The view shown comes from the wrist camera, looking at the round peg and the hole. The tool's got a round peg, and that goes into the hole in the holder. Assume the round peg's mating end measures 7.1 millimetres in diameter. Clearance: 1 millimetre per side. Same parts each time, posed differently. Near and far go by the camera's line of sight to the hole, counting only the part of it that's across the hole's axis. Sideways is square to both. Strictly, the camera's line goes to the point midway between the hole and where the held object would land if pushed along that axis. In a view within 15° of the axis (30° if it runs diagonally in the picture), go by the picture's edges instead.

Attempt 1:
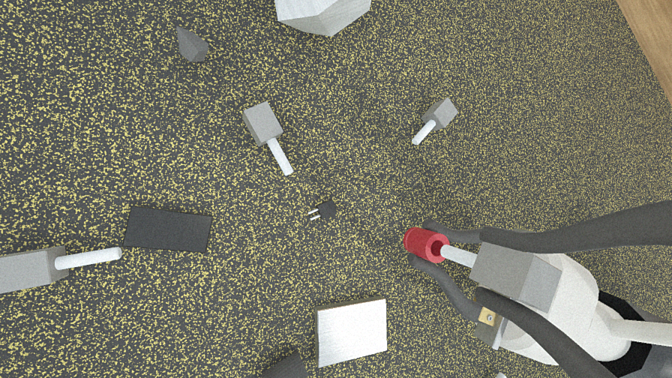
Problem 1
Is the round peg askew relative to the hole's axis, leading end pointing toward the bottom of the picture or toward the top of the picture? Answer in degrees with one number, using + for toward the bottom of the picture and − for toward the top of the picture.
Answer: 0

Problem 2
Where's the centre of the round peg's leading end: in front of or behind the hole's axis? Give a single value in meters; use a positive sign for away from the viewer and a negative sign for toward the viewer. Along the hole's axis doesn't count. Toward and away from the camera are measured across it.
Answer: 0.0000

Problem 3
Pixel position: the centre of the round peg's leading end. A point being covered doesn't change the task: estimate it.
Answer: x=444, y=250

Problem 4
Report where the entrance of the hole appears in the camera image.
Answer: x=437, y=248

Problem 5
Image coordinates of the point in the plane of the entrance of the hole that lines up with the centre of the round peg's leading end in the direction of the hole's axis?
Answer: x=437, y=248

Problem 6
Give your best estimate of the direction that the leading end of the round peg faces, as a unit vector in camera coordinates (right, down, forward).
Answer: [-0.33, -0.03, 0.94]

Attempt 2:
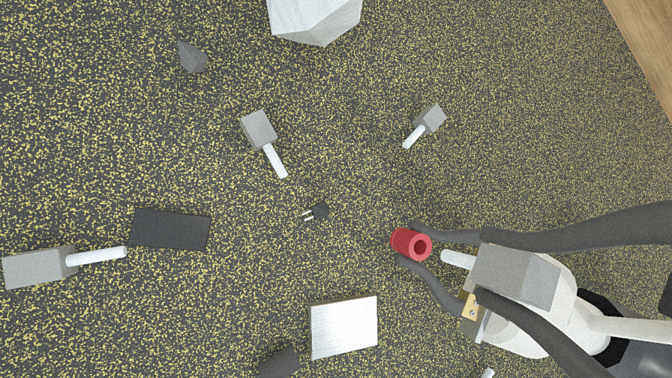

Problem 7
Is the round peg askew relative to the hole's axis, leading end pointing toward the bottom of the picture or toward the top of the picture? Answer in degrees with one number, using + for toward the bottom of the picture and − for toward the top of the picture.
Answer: 4

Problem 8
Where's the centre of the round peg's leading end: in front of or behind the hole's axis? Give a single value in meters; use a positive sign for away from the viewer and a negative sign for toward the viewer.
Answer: 0.0025

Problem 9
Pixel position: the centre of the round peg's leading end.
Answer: x=444, y=255

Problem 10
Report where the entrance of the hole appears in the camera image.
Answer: x=420, y=247

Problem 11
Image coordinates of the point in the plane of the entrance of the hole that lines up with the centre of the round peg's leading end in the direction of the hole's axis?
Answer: x=424, y=247

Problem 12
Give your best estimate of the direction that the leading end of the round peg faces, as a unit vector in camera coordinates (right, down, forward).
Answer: [-0.32, 0.03, 0.95]

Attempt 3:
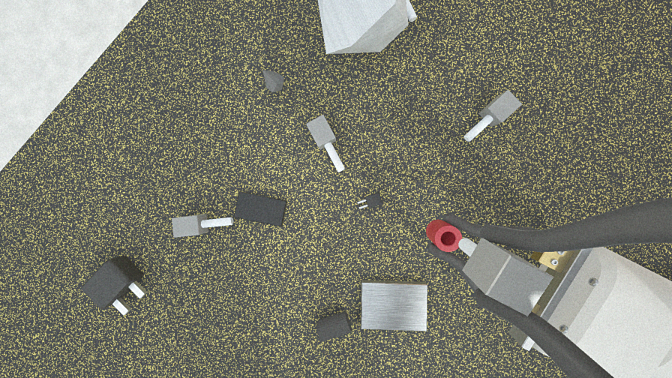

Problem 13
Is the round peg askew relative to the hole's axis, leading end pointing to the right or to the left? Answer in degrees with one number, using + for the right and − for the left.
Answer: 0

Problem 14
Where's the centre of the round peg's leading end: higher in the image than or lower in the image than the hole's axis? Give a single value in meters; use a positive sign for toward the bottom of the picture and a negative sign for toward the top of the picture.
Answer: -0.0029

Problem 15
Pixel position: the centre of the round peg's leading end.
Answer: x=464, y=244

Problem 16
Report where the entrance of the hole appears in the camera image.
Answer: x=448, y=238

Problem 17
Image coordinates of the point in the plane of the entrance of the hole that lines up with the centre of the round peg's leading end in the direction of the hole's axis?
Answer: x=450, y=234

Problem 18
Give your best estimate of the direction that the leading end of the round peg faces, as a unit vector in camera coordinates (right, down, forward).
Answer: [0.08, -0.10, 0.99]

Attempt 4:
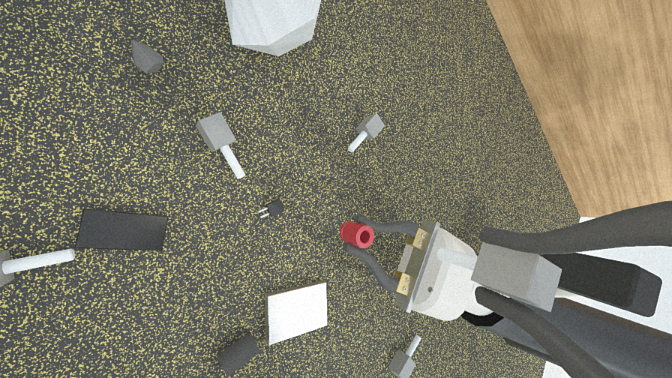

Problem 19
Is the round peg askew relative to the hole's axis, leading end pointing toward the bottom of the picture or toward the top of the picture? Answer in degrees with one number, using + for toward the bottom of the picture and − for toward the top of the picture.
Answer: 0

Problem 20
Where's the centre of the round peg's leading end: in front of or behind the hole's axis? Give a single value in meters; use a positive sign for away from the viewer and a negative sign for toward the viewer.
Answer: 0.0028

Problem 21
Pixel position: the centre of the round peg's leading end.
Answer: x=441, y=253

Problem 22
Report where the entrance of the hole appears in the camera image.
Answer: x=365, y=236

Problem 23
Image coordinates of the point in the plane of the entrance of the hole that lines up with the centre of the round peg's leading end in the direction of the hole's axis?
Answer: x=369, y=232

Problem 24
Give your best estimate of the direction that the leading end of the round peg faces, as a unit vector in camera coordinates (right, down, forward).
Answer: [-0.41, 0.00, 0.91]

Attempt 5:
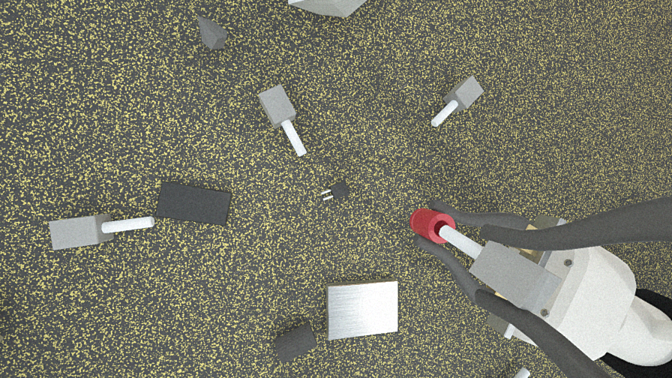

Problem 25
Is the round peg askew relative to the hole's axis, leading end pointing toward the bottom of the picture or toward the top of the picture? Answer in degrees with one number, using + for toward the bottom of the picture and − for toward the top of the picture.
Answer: -10

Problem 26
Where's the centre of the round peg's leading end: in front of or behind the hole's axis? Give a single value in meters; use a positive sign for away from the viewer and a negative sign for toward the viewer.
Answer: -0.0017

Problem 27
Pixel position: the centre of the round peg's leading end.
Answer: x=443, y=230

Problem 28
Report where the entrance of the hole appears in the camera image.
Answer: x=441, y=228

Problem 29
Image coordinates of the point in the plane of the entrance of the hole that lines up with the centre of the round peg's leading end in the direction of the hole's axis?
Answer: x=438, y=228

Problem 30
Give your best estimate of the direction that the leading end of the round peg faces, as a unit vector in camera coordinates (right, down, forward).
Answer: [-0.40, -0.34, 0.85]

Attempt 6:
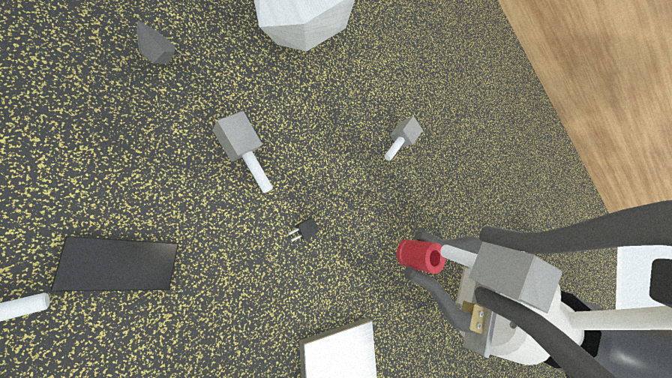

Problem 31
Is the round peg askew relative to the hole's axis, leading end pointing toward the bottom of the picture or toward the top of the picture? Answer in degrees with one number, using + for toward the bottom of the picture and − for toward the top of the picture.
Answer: -8

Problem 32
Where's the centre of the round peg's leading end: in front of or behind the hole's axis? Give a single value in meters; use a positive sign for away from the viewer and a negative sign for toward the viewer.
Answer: 0.0007

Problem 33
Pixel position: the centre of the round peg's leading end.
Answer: x=444, y=250

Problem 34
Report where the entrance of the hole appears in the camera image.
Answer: x=435, y=258

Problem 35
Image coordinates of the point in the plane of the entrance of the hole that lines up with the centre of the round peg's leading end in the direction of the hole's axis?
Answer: x=437, y=249

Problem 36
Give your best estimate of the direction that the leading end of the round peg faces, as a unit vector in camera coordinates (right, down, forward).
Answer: [-0.33, -0.03, 0.94]

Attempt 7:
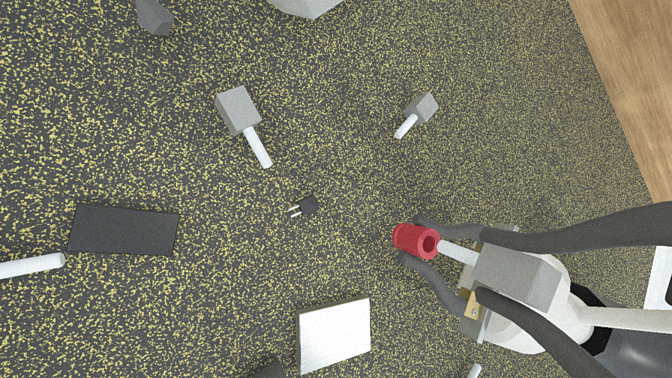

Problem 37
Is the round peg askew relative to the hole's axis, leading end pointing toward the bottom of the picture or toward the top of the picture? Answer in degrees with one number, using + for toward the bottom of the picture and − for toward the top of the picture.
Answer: -4

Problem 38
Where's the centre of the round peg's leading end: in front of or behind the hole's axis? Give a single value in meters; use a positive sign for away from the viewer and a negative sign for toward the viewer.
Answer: 0.0052

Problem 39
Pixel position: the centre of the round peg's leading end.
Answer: x=440, y=245

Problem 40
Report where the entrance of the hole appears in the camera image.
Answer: x=429, y=244

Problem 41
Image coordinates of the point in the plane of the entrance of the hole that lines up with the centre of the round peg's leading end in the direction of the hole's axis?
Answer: x=436, y=244

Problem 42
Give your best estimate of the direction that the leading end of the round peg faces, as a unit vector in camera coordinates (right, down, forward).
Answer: [-0.42, -0.12, 0.90]

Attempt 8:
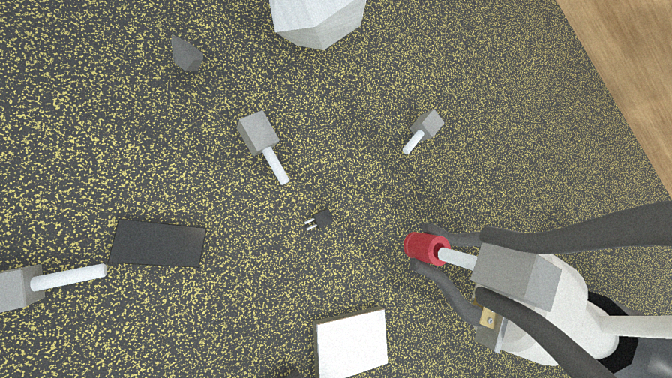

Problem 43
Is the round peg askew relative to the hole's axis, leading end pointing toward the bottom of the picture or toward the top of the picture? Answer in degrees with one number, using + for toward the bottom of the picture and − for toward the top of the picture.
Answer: -2

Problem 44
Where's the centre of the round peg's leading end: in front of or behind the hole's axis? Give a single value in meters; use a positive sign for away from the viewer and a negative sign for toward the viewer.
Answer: -0.0042

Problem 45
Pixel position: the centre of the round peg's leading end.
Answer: x=441, y=253

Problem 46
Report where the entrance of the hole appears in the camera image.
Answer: x=439, y=250

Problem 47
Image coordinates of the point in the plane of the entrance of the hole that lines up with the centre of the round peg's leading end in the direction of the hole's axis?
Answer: x=433, y=251

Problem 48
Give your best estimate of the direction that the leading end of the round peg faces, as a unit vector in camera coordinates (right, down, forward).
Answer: [-0.39, 0.00, 0.92]
